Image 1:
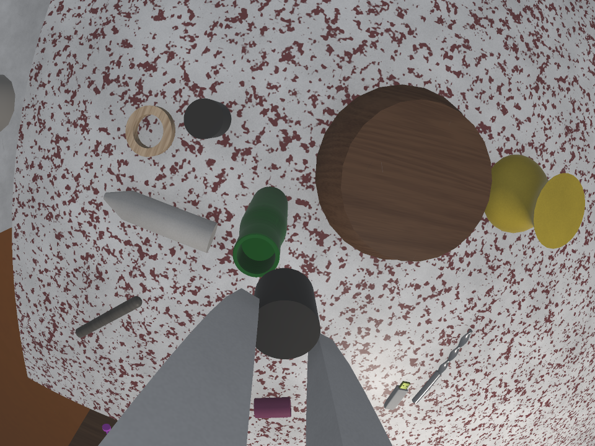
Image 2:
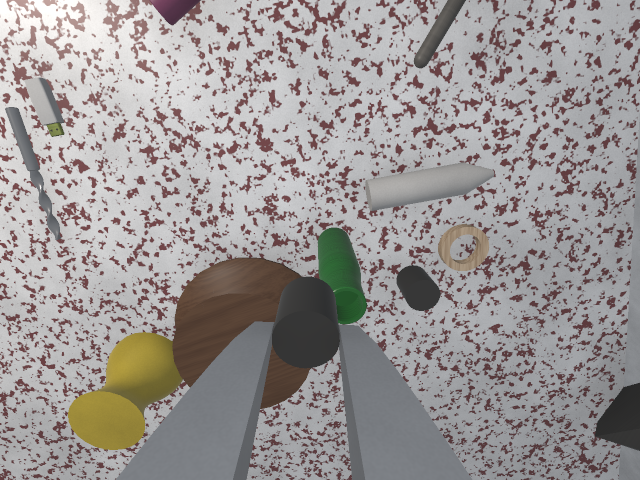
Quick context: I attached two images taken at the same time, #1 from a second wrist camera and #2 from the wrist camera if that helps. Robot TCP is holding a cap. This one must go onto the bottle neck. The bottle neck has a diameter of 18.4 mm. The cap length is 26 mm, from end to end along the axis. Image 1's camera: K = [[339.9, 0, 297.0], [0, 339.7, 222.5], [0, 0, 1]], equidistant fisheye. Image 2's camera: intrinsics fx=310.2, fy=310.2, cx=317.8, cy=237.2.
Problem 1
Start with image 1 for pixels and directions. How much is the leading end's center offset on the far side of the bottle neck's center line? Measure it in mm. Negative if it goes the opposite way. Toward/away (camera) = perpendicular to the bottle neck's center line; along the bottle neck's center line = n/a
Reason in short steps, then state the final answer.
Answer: Image 1: leading end at (284,294), bottle neck at (255,256)
Image 2: leading end at (308,301), bottle neck at (346,306)
Let g be the gap along the axis, d the offset away from image 1's camera, and s the offset to the right in image 1
s ≈ 12.8 mm
In image 1 it looks 11.6 mm out along the axis: 0.38 g + 0.92 d - 0.12 s = 11.6
In image 2 it looks -4.7 mm out along the axis: 0.5 g - 0.85 d + 0.18 s = -4.7
Solving: g = 6.0 mm, d = 11.8 mm
=> 11.8
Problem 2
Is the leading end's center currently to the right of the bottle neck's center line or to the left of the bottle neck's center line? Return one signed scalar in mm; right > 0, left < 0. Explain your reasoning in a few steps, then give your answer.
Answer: Leading end at (284,294), bottle neck at (255,256)
Gap along the axis ≈ 6.0 mm
Pushed straight on, it lands at (284,287)
Its miss has a component of 32.7 px right
Scale that way ≈ 2.55 px/mm
Offset = 32.7 / 2.55 = 12.8 mm
=> 12.8
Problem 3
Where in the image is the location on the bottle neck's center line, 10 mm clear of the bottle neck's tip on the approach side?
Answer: (253,266)
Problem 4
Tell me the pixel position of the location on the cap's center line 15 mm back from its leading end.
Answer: (284,314)
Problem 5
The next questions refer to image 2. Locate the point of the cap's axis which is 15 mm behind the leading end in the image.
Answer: (306,322)
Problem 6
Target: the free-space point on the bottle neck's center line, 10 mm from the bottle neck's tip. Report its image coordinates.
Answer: (348,318)
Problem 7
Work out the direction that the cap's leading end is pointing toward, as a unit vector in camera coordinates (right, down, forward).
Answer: [0.00, -0.32, 0.95]
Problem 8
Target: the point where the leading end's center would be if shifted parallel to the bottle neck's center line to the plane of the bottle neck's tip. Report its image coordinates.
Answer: (308,294)
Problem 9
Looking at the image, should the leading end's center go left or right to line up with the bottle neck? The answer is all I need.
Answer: right
